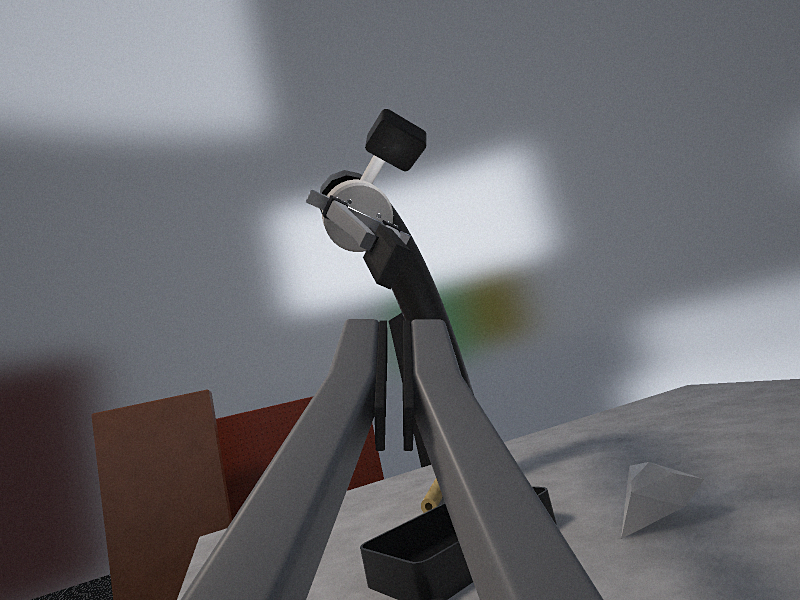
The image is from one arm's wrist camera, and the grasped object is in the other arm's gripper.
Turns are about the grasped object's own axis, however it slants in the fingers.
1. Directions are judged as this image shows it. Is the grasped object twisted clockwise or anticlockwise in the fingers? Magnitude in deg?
0°
